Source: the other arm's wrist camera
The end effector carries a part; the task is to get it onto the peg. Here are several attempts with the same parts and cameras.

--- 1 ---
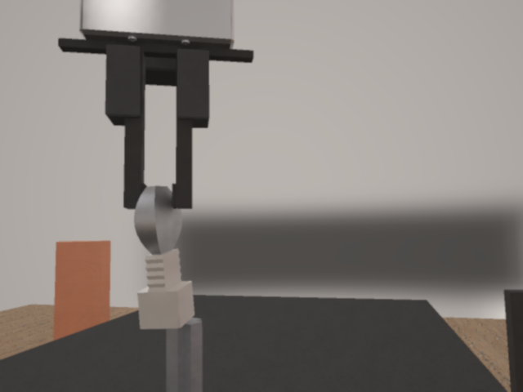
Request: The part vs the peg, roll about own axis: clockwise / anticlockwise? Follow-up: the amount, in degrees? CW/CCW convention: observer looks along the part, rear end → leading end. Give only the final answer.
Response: 24 deg anticlockwise

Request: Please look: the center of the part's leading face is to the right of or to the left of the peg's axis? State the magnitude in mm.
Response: 10.4 mm left

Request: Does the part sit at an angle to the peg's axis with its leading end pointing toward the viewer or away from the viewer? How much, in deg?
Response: 4 deg away

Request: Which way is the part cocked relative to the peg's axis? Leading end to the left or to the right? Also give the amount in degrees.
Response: 5 deg right

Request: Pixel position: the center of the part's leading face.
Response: x=168, y=321

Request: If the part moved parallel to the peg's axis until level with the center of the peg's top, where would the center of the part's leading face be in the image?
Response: x=168, y=325

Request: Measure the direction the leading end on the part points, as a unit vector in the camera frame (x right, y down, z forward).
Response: [0.08, 1.00, 0.01]

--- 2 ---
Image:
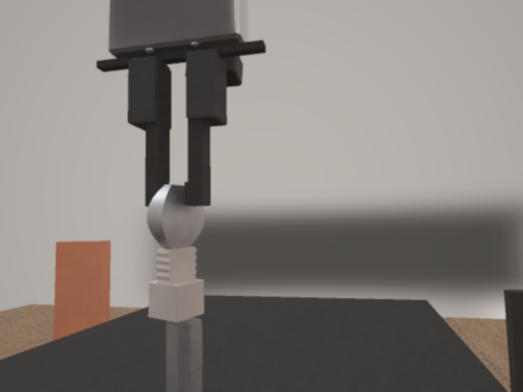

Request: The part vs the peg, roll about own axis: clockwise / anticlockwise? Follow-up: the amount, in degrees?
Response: 4 deg anticlockwise

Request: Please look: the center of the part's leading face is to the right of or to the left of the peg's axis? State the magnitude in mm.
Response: 5.2 mm left

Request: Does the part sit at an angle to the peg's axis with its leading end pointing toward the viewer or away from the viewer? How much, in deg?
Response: 3 deg away

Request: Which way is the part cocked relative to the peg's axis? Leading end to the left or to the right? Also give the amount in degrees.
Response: 1 deg left

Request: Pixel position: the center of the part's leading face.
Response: x=176, y=315

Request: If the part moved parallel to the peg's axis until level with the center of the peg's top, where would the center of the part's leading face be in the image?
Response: x=176, y=321

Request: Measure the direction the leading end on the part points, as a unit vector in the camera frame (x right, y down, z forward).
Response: [0.00, 1.00, -0.04]

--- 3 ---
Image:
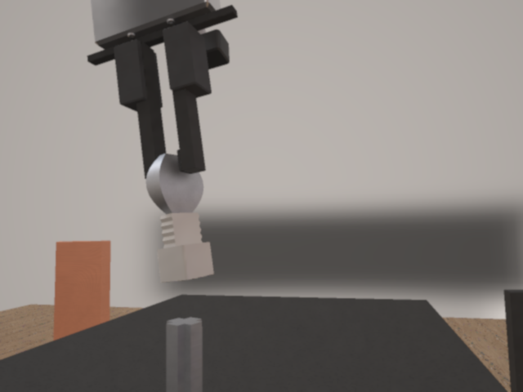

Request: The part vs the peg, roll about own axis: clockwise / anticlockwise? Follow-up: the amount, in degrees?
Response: 0 deg

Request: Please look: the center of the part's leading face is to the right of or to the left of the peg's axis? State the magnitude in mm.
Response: 2.3 mm right

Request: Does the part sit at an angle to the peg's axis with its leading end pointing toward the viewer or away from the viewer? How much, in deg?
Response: 3 deg toward

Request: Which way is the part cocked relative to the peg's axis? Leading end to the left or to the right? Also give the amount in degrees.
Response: 7 deg right

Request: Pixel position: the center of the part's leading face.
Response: x=187, y=278

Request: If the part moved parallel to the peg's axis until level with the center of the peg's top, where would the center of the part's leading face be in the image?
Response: x=187, y=319

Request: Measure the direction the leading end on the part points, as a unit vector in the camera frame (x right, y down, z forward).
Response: [0.15, 0.98, -0.12]

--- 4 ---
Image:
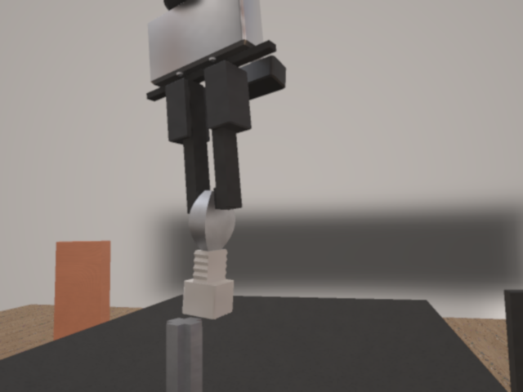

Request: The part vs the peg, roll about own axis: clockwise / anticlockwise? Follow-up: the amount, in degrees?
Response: 10 deg anticlockwise

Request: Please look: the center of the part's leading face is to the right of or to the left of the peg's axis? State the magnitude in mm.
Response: 16.4 mm right

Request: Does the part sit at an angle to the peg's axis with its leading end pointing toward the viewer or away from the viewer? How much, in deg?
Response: 4 deg away

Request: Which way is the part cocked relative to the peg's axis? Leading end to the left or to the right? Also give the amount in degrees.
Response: 4 deg left

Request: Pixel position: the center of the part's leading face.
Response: x=207, y=312

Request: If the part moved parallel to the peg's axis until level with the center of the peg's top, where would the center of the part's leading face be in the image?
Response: x=207, y=314

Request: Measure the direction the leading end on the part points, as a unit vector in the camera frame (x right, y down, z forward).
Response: [-0.05, 1.00, -0.04]

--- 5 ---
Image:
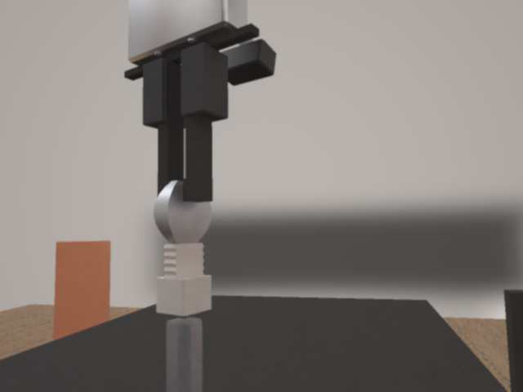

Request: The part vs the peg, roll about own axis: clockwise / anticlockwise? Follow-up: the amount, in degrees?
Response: 0 deg

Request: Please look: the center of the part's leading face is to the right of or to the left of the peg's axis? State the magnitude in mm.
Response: 0.0 mm

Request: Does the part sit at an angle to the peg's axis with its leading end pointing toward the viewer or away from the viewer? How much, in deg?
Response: 0 deg

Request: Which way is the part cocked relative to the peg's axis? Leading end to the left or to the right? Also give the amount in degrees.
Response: 0 deg

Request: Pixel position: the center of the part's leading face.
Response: x=184, y=310

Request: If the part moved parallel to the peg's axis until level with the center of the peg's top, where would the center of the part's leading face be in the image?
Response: x=184, y=321

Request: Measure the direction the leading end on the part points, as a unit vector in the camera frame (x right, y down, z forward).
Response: [0.02, 1.00, -0.09]

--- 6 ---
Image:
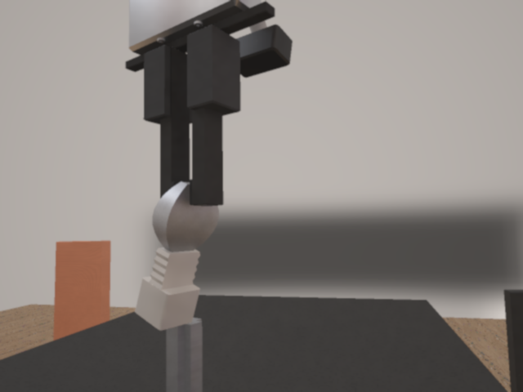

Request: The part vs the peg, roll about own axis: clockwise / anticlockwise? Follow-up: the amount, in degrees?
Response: 2 deg clockwise

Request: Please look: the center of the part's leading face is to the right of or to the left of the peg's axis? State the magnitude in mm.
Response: 13.4 mm left

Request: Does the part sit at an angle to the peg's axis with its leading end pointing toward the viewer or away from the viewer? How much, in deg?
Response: 15 deg away

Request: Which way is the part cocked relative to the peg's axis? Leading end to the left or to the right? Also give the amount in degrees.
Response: 13 deg left

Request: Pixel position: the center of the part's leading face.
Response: x=163, y=316

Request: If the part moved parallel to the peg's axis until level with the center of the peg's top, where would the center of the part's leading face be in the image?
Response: x=163, y=327

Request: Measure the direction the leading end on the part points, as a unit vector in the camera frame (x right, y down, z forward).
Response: [-0.25, 0.96, 0.11]

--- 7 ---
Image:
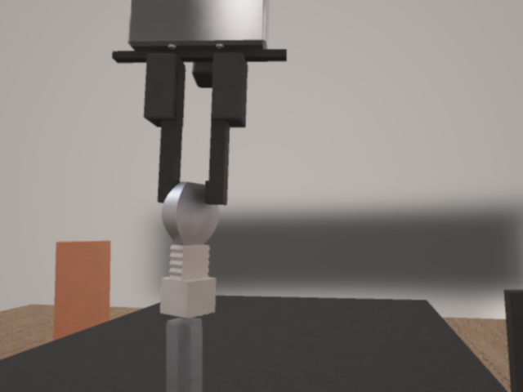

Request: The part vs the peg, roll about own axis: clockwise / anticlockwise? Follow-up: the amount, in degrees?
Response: 0 deg

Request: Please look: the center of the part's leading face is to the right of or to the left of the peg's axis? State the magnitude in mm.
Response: 2.3 mm right

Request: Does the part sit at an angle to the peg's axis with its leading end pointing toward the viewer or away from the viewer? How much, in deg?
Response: 1 deg away

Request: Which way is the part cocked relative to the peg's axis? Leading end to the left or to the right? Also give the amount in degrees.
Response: 3 deg left

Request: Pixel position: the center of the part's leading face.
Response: x=187, y=312

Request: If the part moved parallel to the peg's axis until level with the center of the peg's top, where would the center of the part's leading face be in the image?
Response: x=187, y=321

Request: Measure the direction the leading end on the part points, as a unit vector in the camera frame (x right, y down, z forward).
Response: [-0.03, 1.00, -0.08]
